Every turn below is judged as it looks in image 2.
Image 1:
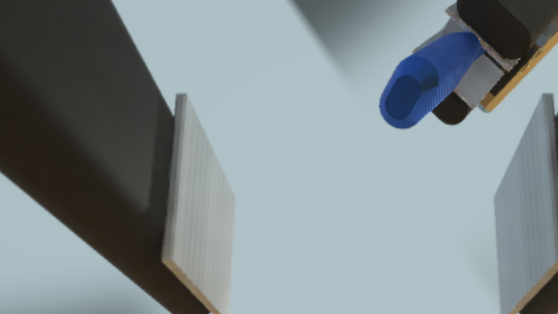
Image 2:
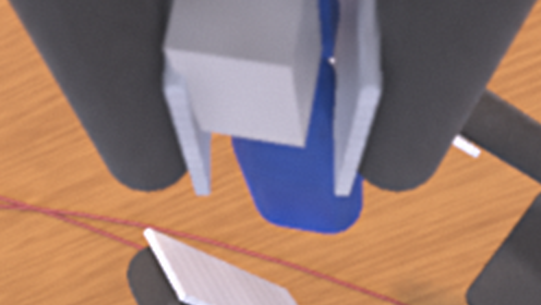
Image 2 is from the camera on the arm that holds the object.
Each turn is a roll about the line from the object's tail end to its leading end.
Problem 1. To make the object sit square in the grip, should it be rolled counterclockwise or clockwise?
counterclockwise
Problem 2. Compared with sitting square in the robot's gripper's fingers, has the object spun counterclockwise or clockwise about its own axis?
clockwise
